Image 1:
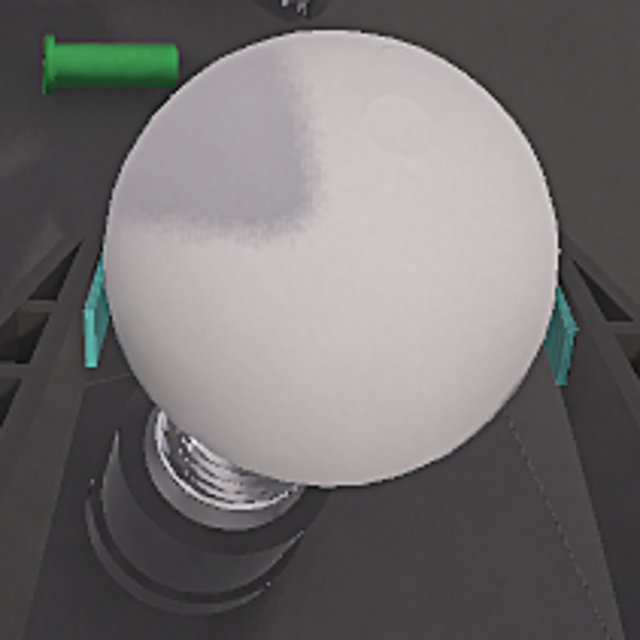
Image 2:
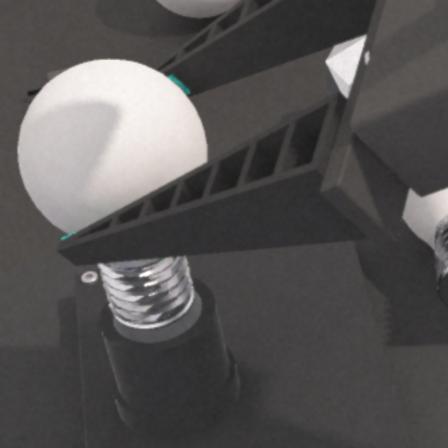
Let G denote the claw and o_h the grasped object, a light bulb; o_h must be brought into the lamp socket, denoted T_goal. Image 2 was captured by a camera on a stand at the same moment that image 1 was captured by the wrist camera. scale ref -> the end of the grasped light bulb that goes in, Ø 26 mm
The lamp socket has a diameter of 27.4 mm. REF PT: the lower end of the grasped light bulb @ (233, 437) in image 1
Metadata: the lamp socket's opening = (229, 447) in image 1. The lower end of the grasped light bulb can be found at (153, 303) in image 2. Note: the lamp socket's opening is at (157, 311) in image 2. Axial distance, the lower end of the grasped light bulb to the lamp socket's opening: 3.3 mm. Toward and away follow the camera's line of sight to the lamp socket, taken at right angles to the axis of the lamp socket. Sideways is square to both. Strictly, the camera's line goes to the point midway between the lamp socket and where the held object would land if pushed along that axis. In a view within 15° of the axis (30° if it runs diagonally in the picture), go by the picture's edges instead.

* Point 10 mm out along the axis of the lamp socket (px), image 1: (242, 425)
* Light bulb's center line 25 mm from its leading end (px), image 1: (269, 373)
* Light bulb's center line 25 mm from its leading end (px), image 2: (137, 241)
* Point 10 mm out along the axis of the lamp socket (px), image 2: (151, 287)
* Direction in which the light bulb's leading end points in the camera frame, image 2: [0.08, 0.74, 0.67]
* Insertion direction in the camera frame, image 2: [0.07, 0.74, 0.67]
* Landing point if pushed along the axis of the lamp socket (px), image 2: (155, 311)
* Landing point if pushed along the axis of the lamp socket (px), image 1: (229, 444)
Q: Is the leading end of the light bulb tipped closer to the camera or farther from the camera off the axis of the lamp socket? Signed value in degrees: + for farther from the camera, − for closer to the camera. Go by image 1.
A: 0
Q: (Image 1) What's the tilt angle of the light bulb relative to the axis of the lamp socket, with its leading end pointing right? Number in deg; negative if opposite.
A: 0
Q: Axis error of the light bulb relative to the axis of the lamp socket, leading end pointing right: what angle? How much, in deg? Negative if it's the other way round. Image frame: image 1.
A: 0
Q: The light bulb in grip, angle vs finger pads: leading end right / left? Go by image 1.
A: Left
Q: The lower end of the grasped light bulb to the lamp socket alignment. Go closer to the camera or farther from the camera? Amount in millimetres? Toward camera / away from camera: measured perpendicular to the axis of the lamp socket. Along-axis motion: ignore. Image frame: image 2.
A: 0.3 mm closer
